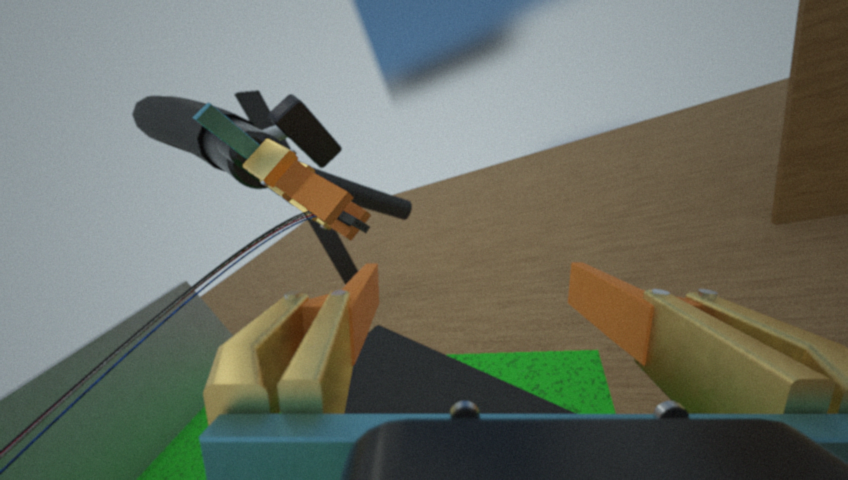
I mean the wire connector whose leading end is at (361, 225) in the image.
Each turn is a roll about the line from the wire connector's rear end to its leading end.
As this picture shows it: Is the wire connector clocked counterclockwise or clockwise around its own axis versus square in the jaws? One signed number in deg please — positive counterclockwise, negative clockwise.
8
